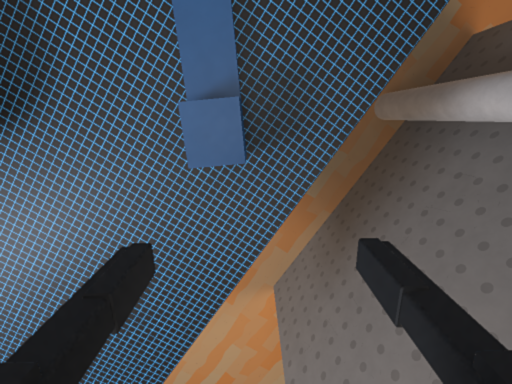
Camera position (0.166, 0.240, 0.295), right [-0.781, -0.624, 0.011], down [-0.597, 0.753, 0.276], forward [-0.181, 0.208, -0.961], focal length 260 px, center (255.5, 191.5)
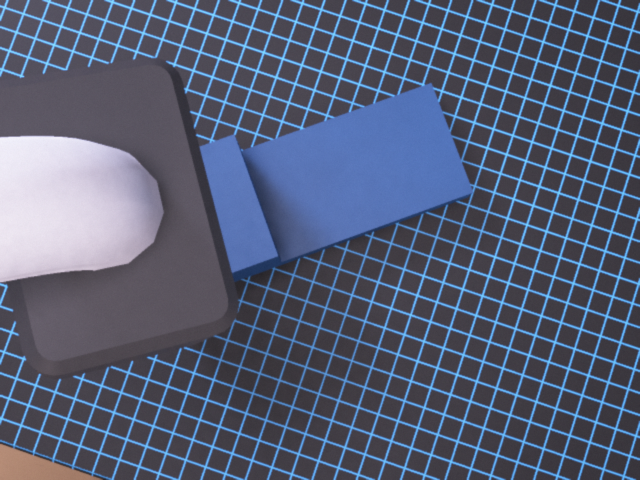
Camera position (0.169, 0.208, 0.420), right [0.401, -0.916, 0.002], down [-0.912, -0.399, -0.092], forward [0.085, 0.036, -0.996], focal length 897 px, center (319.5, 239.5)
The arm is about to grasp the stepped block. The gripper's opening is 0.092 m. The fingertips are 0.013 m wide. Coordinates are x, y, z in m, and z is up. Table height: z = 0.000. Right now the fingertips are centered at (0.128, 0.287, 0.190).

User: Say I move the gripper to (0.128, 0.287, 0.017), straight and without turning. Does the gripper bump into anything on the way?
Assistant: No.
